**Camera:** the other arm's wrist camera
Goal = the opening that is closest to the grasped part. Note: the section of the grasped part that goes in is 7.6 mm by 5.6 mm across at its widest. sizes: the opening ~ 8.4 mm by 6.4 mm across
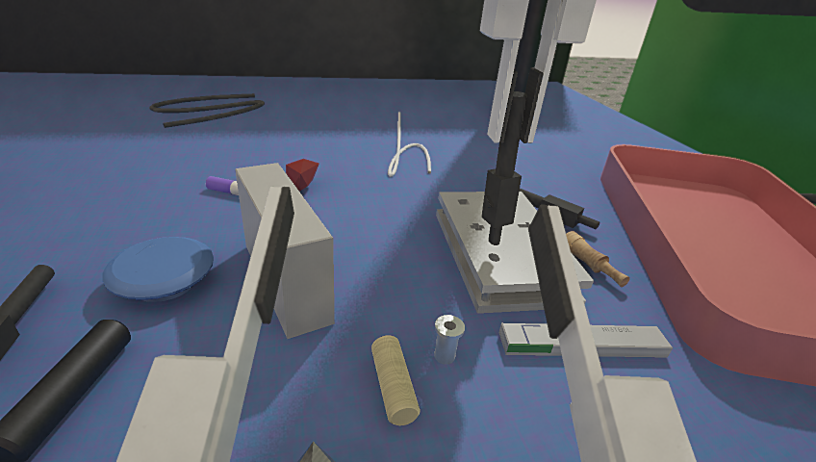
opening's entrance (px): [494, 257]
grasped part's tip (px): [493, 242]
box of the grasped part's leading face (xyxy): [488, 238, 499, 245]
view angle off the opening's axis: 56°
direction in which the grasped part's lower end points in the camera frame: [-0.01, 0.84, 0.54]
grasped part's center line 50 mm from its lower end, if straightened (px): [511, 162]
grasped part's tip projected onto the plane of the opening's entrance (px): [490, 255]
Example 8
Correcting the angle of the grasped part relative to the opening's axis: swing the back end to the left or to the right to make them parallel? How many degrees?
right, 3°
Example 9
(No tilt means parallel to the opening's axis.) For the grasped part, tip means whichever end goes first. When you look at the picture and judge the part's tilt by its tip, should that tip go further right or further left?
The tip should go further left.
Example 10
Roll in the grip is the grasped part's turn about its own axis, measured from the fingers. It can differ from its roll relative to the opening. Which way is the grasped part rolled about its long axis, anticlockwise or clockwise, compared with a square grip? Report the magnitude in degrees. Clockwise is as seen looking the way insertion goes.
Unclear from this view: somewhere between 9° clockwise and 24° anticlockwise. I'd look again from closer, or from another side.
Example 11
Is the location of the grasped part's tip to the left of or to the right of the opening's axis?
left
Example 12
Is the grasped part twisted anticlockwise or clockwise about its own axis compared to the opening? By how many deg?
Hard to tell from this view: somewhere between 4° anticlockwise and 37° anticlockwise. I'd look again from closer, or from another side.
